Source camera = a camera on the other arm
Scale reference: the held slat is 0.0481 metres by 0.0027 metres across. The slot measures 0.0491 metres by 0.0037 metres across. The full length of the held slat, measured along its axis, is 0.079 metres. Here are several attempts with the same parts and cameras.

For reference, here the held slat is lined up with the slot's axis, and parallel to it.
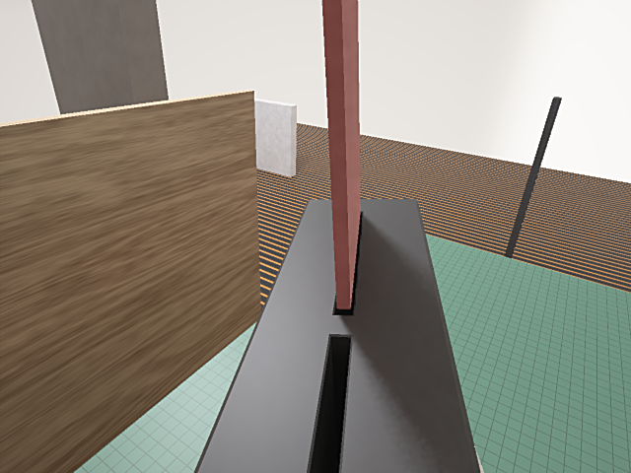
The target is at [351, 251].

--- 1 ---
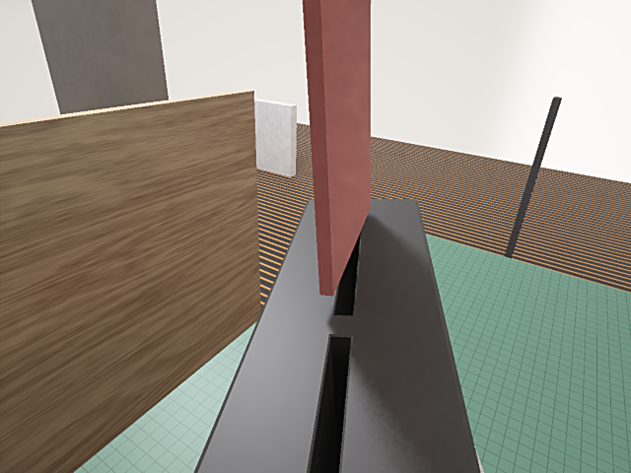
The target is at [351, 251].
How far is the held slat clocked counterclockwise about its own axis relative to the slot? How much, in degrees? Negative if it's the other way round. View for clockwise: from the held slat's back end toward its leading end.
-7
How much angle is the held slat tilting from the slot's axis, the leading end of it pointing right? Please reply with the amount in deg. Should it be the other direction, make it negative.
0
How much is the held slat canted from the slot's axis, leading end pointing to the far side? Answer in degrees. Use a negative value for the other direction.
-3
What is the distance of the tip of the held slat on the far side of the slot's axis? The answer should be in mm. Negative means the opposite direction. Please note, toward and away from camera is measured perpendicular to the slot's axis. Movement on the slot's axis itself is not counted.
0
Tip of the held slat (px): [350, 242]
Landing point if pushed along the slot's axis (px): [350, 251]

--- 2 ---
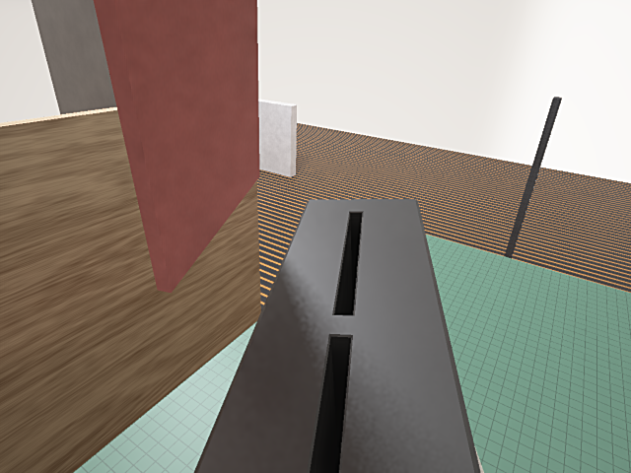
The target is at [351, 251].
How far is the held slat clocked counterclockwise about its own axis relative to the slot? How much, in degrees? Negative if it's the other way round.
-4
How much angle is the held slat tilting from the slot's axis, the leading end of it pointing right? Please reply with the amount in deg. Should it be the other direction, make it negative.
-7
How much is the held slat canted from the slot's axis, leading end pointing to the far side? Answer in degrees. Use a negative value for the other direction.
9
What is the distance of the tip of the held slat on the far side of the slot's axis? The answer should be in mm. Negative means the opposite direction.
-1
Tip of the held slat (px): [219, 221]
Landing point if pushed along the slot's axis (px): [228, 266]

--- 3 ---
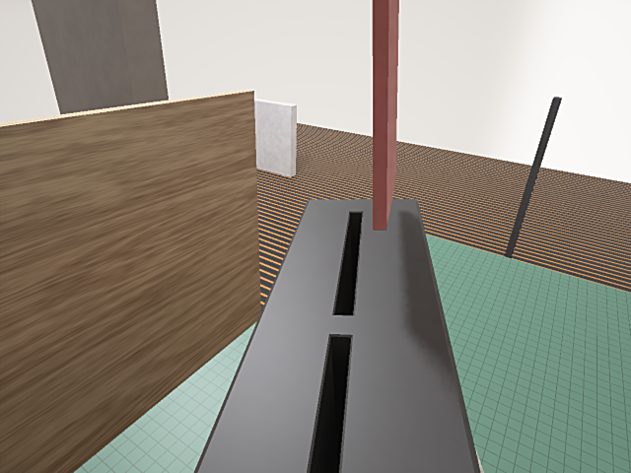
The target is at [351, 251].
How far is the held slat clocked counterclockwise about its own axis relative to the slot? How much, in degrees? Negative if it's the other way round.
-4
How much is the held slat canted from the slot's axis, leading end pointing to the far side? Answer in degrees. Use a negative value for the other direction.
-7
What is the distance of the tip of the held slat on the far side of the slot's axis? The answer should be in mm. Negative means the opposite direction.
8
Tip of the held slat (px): [386, 198]
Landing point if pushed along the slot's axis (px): [386, 236]

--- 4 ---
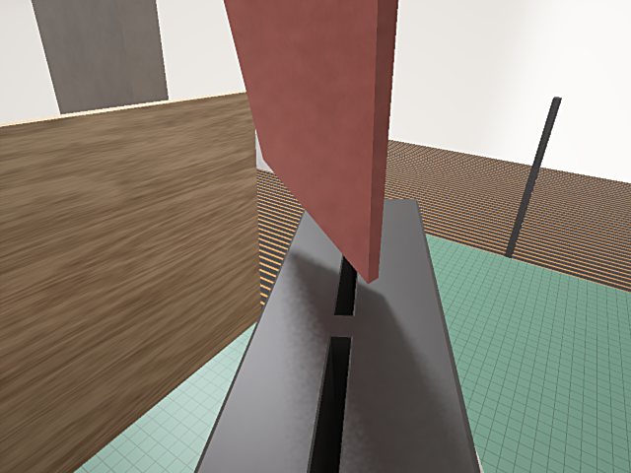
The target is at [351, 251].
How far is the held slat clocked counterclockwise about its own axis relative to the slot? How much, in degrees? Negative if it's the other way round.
38
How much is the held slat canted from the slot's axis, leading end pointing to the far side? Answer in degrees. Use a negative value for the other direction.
25
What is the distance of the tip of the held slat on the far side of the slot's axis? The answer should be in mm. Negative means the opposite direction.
2
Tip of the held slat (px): [312, 211]
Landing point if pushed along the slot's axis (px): [315, 249]

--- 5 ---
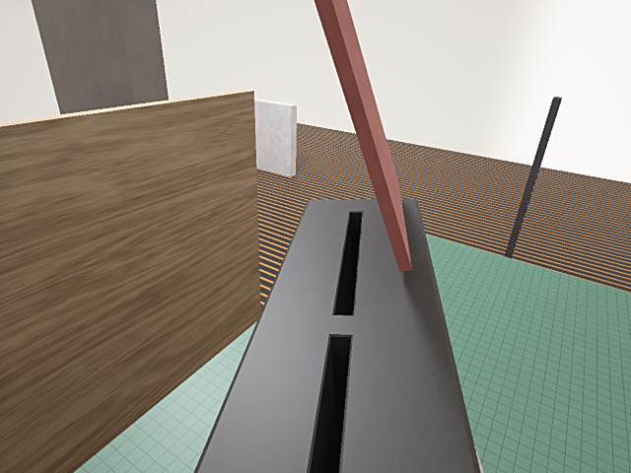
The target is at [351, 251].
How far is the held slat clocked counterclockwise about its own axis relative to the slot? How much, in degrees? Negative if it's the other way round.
1
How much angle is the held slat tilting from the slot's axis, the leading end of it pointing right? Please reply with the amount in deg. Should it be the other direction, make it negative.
16
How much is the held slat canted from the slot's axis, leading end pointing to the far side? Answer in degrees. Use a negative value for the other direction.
3
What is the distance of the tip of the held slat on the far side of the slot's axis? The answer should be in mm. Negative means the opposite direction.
12
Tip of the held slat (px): [399, 219]
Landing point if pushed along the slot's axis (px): [398, 229]

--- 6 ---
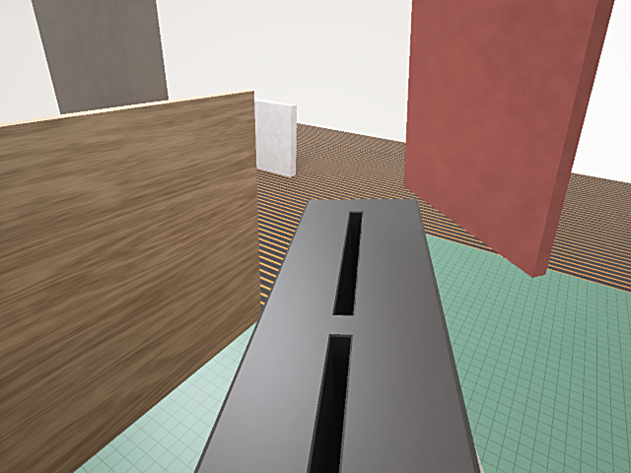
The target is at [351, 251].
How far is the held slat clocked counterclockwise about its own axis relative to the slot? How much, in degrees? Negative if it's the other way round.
24
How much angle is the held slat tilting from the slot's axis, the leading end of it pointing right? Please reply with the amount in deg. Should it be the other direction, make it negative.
0
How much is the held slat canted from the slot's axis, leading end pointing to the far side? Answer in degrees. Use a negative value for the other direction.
1
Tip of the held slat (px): [458, 220]
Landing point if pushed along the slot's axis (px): [454, 255]
